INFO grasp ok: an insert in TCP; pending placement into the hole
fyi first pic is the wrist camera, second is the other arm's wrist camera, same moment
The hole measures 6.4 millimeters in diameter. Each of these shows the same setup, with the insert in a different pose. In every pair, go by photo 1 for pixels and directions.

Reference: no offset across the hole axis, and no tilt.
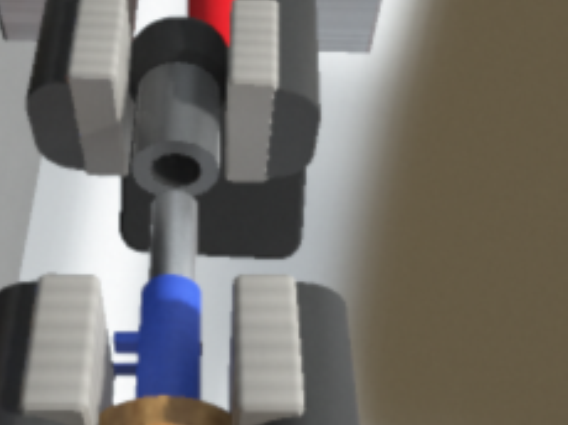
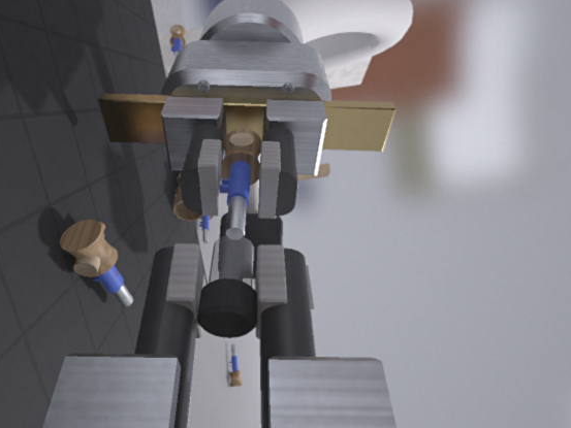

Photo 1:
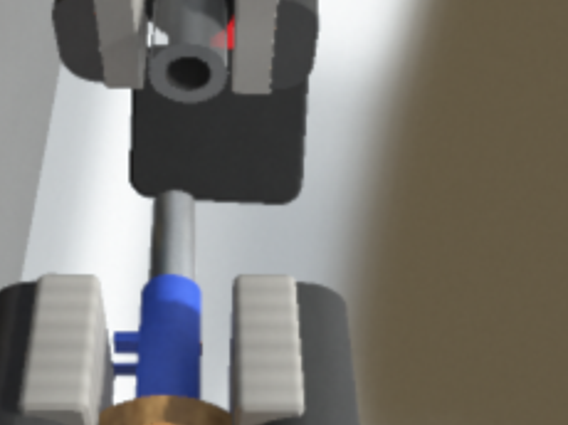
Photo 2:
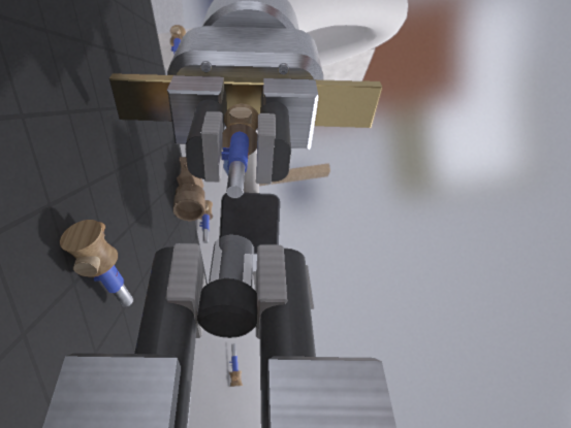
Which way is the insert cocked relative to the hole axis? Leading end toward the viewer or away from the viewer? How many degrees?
0.0°

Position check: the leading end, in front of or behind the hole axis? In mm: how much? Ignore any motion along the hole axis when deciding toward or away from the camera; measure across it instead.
0.1 mm behind
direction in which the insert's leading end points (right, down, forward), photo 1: [-0.01, -0.76, 0.65]
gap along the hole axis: 24.4 mm

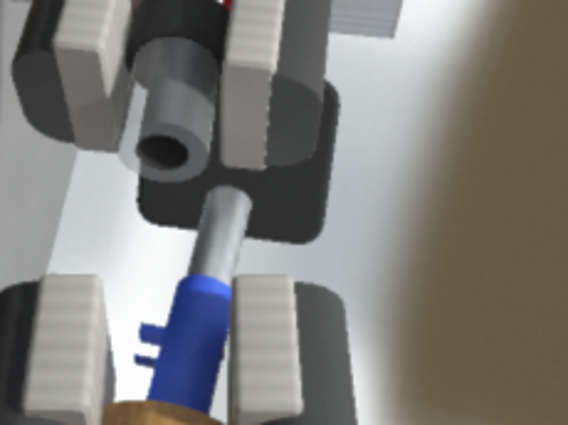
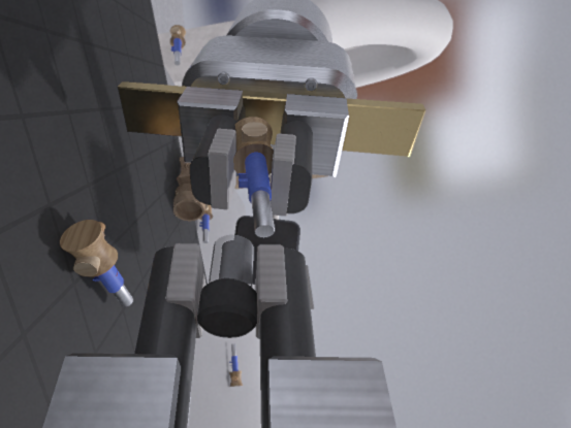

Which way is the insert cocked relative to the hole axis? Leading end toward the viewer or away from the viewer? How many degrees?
3.2° toward

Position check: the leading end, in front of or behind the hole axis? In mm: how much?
4.3 mm behind
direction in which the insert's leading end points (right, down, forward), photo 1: [0.21, -0.79, 0.57]
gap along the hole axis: 2.4 mm

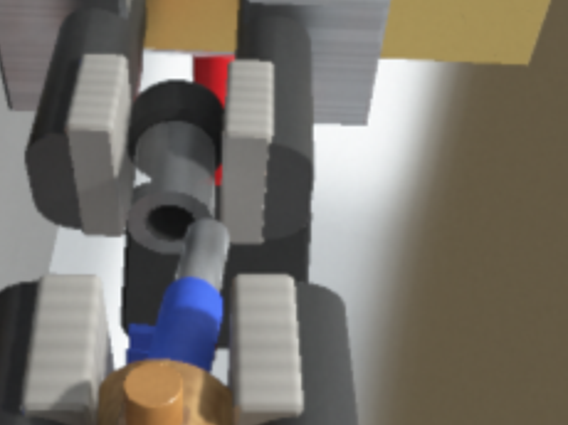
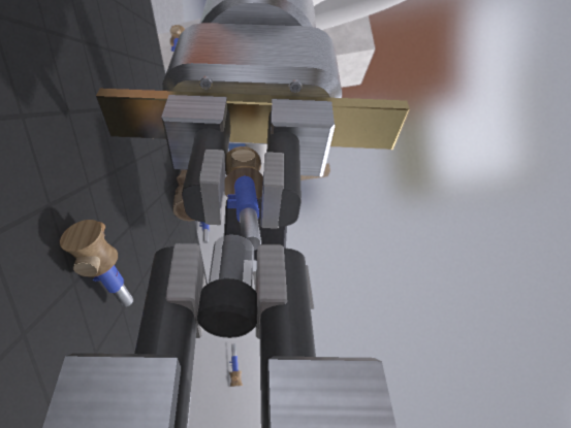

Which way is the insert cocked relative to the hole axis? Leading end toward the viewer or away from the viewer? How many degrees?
7.1° away

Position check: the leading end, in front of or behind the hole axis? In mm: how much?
0.1 mm behind
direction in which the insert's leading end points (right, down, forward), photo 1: [0.12, -0.55, 0.82]
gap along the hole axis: 1.7 mm
